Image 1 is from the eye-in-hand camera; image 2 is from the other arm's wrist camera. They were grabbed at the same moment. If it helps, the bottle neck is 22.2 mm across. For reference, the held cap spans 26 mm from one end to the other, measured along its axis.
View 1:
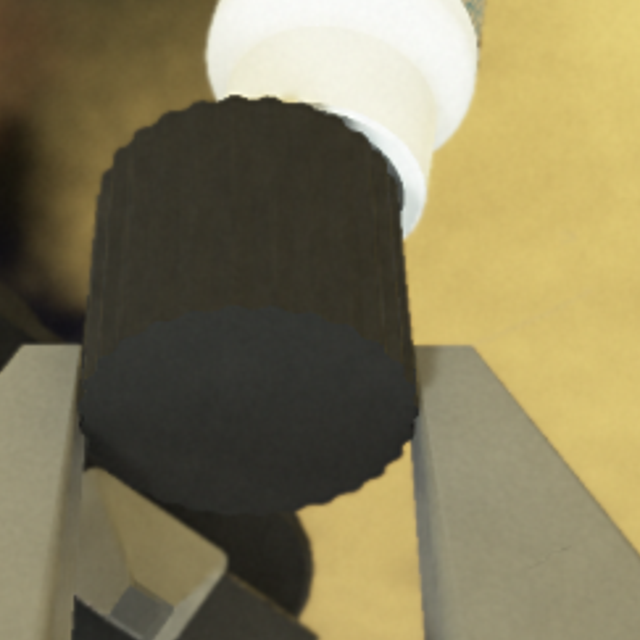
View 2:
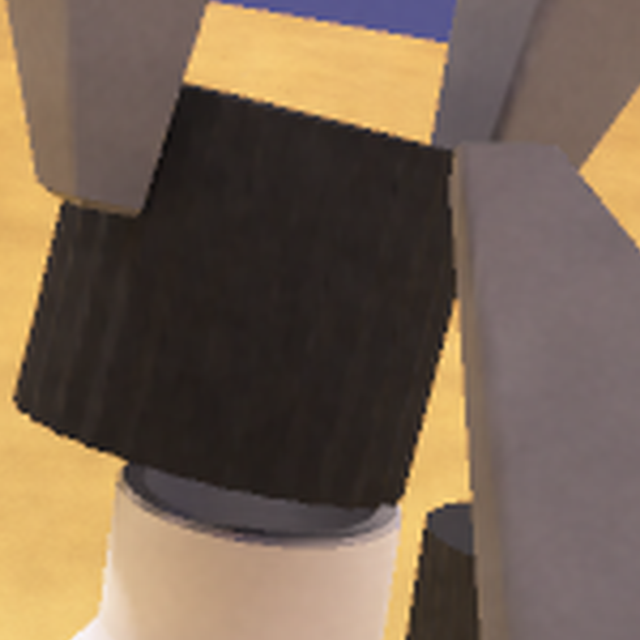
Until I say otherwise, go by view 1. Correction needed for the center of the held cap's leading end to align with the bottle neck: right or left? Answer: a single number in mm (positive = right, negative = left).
+5.8
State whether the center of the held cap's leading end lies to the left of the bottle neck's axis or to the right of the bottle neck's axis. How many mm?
5.8 mm left
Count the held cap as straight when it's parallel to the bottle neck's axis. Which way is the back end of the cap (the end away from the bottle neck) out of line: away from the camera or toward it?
Toward it
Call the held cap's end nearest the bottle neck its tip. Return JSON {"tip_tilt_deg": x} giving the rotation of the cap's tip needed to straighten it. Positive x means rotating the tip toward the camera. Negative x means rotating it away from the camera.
{"tip_tilt_deg": 4}
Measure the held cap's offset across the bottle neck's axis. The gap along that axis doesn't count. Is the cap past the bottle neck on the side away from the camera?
Yes
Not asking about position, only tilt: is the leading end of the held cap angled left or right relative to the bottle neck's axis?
left
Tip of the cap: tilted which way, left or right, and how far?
10° to the left
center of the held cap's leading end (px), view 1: [248, 215]
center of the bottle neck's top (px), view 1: [313, 191]
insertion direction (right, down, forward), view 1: [0.18, -0.81, 0.56]
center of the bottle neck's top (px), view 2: [260, 488]
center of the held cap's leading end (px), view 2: [208, 446]
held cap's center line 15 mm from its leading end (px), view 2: [257, 253]
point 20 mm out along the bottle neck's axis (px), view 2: [296, 237]
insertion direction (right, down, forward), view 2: [-0.13, 0.96, 0.25]
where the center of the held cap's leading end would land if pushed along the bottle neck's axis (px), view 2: [201, 498]
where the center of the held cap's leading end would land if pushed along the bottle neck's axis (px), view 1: [255, 186]
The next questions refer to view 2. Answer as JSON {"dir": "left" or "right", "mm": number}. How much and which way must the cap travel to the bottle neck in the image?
{"dir": "right", "mm": 4.4}
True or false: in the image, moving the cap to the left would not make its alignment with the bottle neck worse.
False
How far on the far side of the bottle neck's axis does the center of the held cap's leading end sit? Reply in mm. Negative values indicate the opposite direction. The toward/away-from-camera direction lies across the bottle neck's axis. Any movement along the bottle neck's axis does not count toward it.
-4.1
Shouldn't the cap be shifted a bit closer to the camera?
No
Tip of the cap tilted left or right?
Left
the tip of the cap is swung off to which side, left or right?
left
